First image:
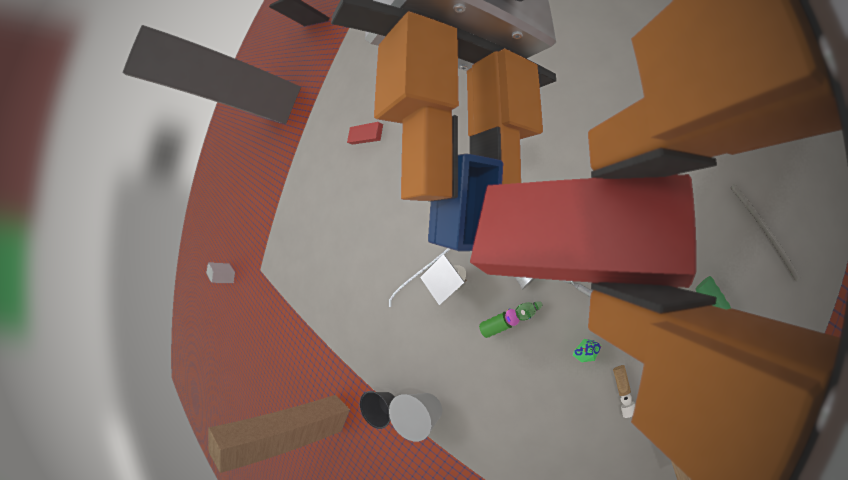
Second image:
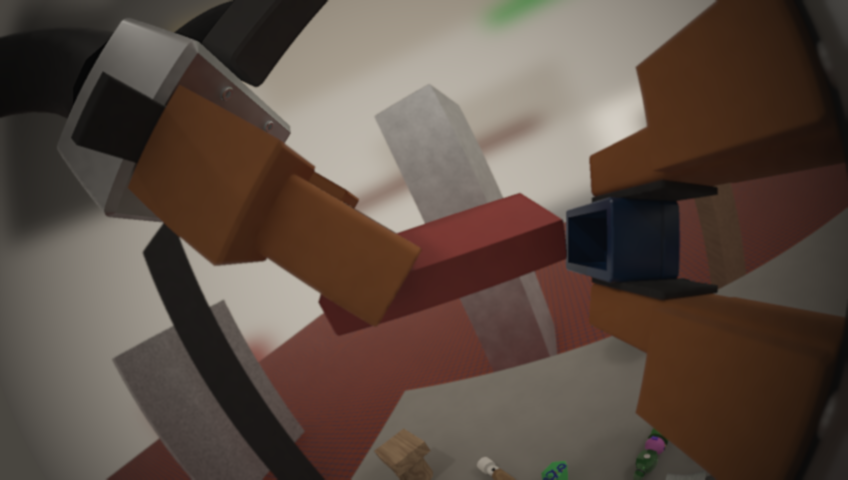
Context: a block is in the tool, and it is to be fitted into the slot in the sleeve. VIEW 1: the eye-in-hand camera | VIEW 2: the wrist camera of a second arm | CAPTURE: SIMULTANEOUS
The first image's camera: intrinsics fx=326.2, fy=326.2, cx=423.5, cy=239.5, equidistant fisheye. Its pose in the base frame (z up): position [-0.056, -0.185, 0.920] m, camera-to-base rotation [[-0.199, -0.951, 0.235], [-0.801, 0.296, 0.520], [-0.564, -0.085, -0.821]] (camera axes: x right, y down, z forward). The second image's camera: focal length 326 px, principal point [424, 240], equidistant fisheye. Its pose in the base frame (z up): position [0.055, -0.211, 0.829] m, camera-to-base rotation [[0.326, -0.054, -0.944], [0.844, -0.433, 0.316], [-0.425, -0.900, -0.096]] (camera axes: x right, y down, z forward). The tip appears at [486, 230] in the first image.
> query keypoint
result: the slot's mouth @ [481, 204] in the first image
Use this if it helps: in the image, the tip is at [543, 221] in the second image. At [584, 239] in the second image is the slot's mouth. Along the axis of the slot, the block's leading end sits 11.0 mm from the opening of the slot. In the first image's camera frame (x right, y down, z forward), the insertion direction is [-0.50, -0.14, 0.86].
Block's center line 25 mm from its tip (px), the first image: [549, 230]
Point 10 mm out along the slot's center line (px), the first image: [498, 205]
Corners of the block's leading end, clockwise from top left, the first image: [486, 188], [500, 203], [485, 271], [469, 261]
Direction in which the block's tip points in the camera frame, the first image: [-0.75, -0.01, 0.66]
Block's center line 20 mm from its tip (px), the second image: [488, 240]
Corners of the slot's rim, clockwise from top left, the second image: [567, 217], [606, 208], [606, 271], [567, 262]
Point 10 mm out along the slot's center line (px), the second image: [554, 239]
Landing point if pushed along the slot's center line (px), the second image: [574, 221]
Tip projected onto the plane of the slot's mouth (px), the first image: [468, 226]
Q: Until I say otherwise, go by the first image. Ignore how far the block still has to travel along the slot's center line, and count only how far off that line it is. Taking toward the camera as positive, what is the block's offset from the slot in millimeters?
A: 6 mm
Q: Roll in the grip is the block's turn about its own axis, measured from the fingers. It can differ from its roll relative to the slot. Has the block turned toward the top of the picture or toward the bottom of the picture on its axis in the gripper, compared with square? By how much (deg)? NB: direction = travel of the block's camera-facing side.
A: 24 degrees up
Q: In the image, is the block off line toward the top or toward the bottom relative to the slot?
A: Toward the bottom
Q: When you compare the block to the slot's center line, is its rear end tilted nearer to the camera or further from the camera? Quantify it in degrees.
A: 18 degrees further
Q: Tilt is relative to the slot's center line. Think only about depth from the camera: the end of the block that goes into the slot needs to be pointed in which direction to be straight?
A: Away from the camera
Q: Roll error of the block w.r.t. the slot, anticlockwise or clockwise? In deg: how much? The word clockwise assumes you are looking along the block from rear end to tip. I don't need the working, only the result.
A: 24 degrees clockwise
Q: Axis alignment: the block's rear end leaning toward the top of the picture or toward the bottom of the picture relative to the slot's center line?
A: Up
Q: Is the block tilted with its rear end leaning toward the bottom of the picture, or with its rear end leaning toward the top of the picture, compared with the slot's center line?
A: Up
